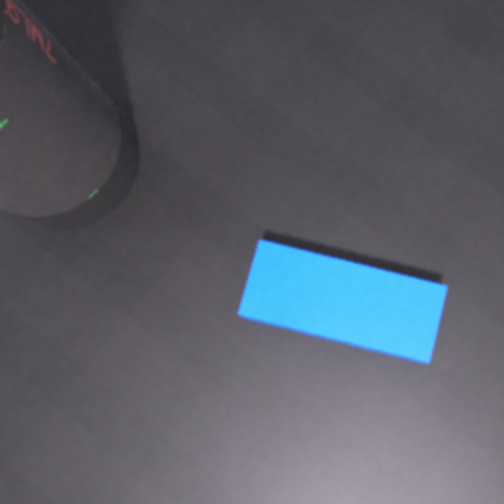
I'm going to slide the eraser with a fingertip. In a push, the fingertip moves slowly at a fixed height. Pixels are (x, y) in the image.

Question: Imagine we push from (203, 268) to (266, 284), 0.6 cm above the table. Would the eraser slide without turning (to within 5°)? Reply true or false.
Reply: true

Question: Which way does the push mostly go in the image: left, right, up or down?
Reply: right
